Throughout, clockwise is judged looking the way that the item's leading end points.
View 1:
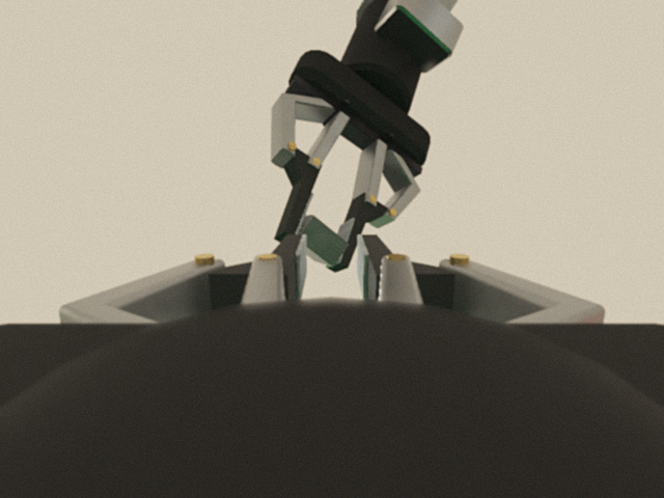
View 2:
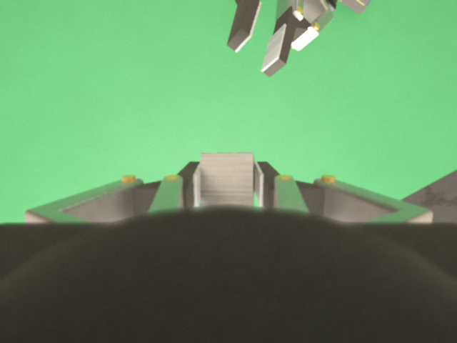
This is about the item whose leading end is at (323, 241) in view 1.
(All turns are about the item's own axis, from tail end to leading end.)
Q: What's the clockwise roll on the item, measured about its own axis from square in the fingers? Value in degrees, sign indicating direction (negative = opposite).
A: -8.1
